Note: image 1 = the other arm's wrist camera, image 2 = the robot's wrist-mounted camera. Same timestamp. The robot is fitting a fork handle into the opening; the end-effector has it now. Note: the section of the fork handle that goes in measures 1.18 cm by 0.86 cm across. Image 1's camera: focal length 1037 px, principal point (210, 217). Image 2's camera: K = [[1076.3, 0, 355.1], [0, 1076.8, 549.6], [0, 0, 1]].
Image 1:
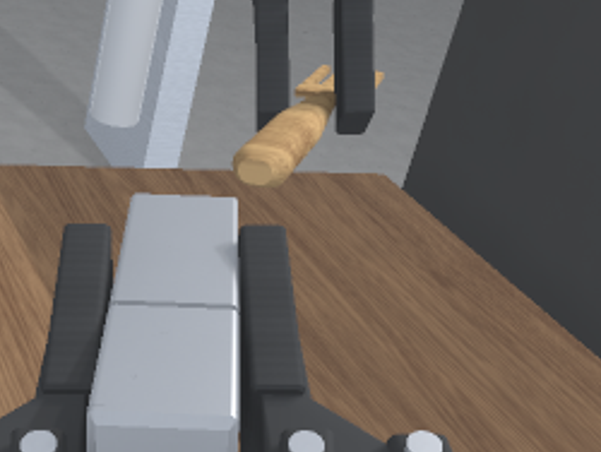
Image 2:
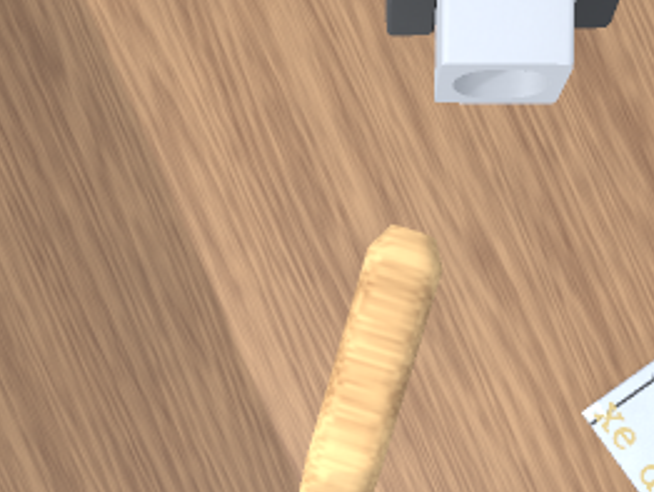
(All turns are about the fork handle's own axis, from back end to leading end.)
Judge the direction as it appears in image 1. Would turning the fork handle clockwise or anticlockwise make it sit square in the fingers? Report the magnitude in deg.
4.3° anticlockwise
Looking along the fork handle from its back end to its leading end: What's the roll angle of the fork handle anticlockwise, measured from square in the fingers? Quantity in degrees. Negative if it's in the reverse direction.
4.3
